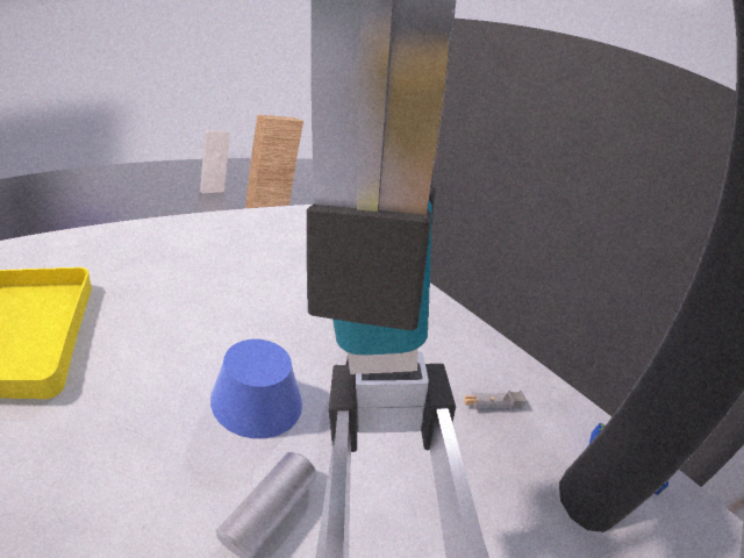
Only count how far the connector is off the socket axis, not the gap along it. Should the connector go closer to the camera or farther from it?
Farther
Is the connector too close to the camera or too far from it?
Too close
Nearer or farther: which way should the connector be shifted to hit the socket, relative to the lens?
Farther
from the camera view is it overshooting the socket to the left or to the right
to the left
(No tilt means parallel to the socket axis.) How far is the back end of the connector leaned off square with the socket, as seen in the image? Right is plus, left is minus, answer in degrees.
-3.5°
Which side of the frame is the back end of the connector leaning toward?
Left
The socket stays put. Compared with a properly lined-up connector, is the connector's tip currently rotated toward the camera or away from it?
The tip is rotated 6.2° away from the camera.
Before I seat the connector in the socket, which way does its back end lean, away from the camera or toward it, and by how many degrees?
Toward the camera, by 6.2 degrees.
